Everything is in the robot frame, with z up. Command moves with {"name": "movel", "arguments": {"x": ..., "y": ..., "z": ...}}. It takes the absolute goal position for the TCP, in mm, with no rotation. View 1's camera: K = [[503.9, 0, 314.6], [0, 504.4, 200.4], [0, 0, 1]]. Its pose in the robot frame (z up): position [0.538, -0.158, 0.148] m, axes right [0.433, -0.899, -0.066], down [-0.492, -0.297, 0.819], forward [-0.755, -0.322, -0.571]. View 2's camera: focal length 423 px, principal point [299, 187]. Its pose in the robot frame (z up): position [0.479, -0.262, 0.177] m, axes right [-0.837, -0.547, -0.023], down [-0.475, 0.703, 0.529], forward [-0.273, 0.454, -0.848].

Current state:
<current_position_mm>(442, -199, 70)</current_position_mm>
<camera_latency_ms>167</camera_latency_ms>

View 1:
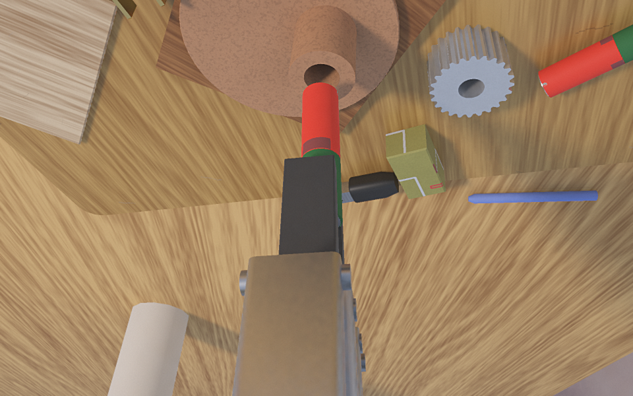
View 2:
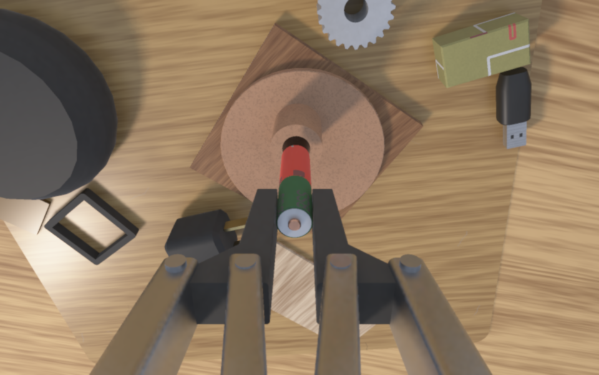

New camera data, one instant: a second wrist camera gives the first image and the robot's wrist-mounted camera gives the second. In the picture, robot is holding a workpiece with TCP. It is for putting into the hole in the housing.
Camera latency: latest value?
167 ms

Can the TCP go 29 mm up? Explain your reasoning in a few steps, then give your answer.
Now at (442, -199, 70)
Move by (0, 0, 29)
x: 442 + 0 = 442
y: -199 + 0 = -199
z: 70 + 29 = 99
=> {"name": "movel", "arguments": {"x": 442, "y": -199, "z": 99}}

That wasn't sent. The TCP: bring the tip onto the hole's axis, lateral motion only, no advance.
{"name": "movel", "arguments": {"x": 442, "y": -199, "z": 70}}
